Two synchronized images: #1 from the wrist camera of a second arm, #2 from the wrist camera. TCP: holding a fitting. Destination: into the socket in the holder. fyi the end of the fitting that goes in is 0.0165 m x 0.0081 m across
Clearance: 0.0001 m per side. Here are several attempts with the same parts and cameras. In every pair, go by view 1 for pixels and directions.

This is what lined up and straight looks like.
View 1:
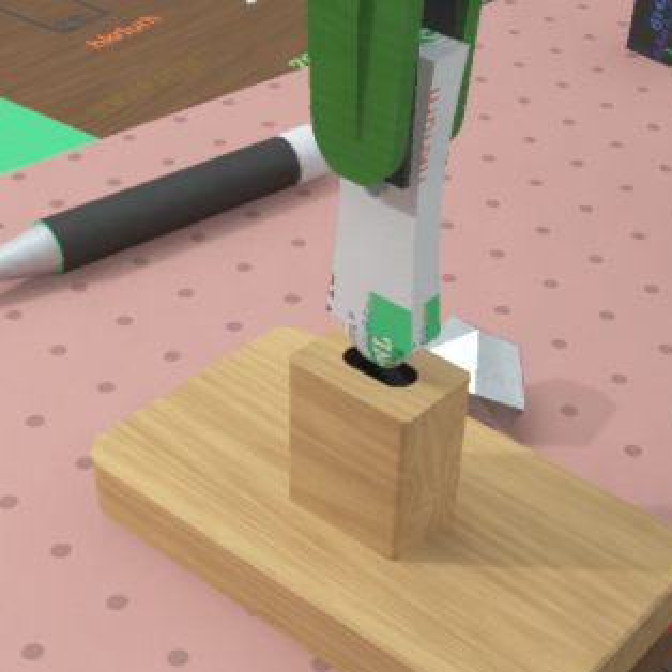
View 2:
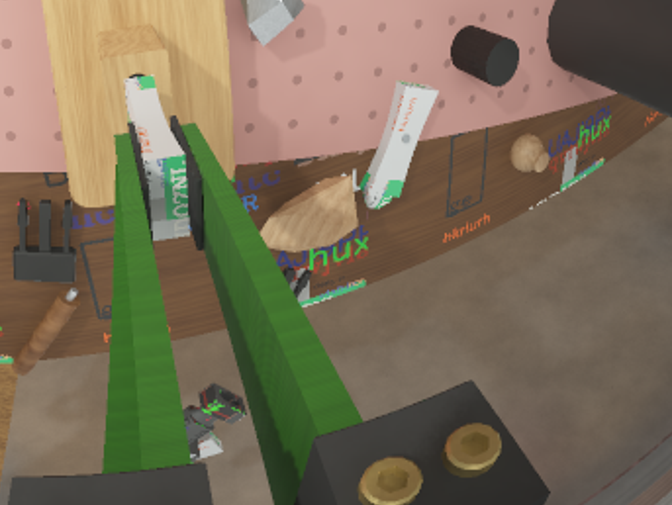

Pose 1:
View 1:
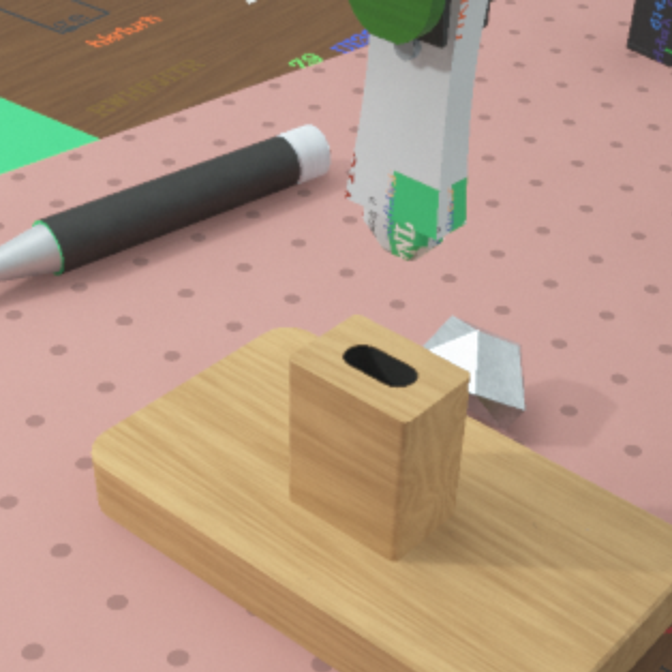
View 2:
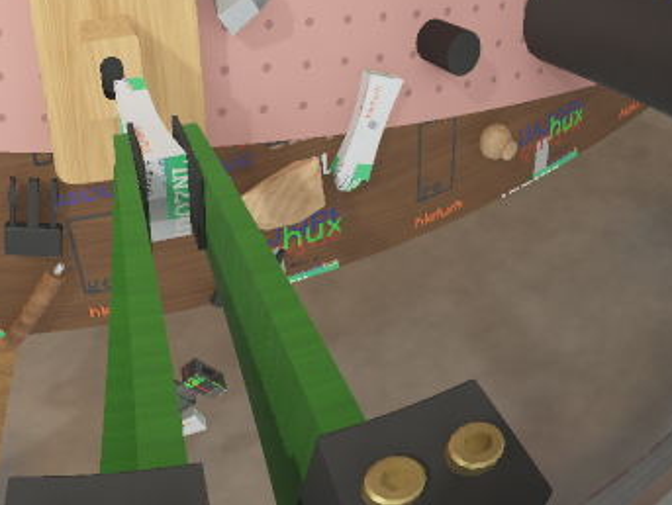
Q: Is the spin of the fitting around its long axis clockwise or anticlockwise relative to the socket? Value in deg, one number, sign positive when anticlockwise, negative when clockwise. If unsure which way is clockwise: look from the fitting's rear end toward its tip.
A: 0
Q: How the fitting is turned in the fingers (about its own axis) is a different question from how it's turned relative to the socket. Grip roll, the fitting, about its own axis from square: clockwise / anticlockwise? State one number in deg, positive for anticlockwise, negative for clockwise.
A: 0

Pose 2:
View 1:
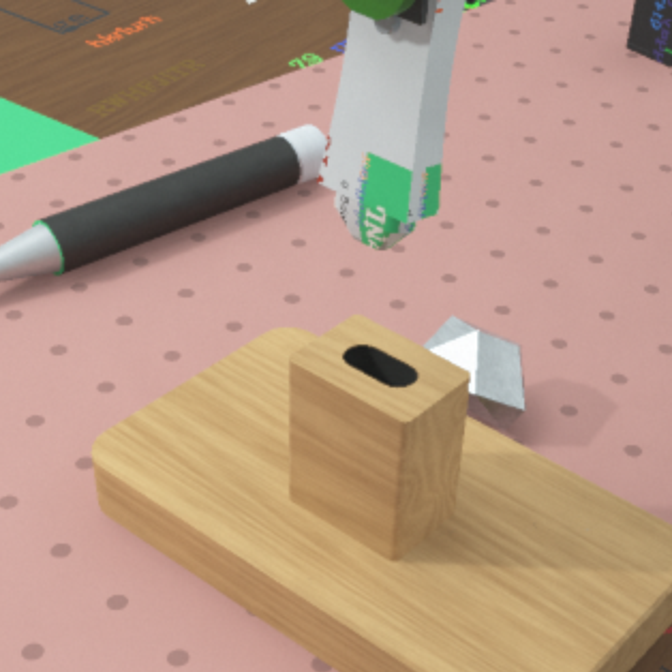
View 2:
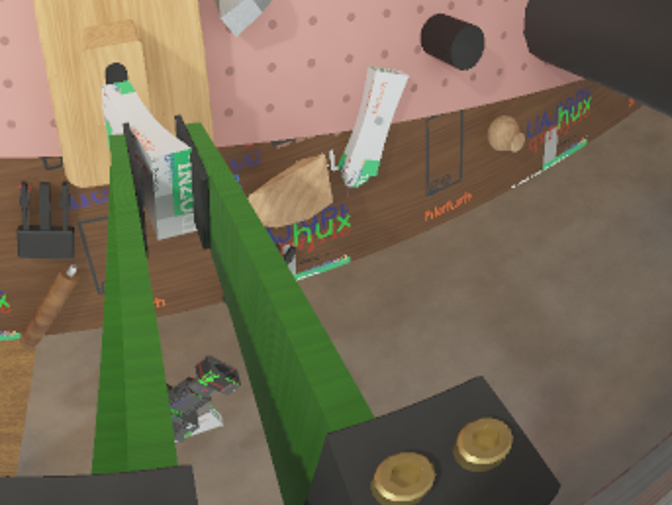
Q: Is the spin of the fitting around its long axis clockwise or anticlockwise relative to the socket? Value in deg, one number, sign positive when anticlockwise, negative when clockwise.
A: -2
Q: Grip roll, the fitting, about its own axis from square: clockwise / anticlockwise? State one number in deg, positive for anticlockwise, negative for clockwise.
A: 0

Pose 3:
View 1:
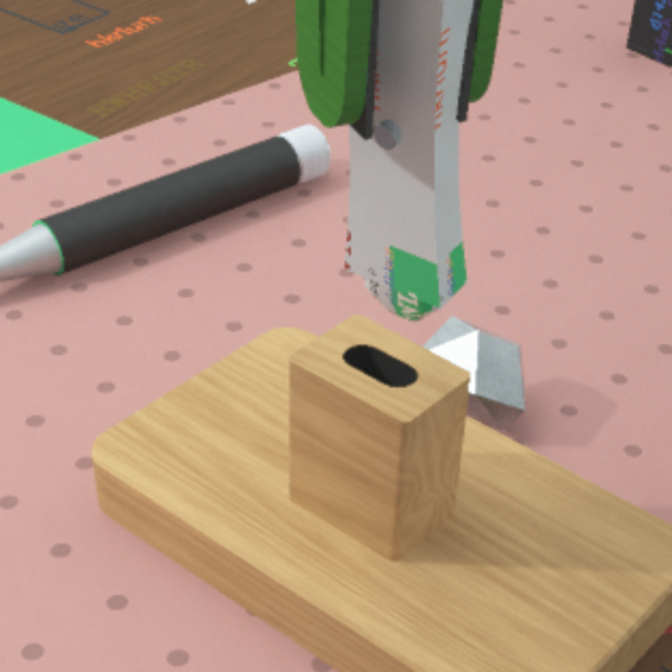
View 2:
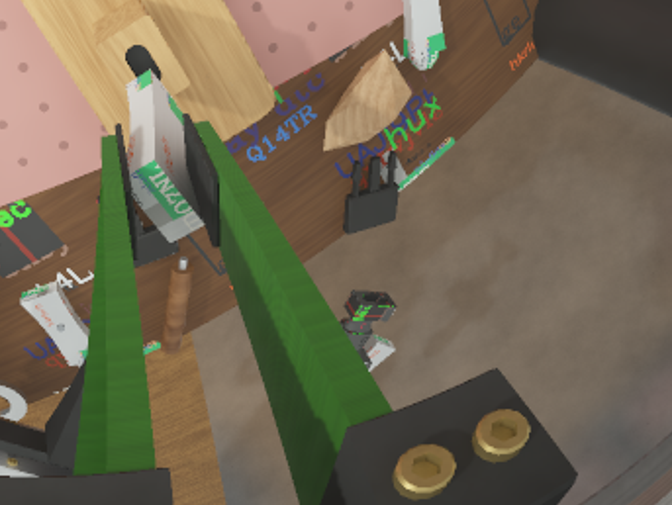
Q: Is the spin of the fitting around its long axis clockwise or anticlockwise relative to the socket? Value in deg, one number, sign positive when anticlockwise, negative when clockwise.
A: 4
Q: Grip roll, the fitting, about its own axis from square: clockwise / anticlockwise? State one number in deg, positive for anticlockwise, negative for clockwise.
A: 29
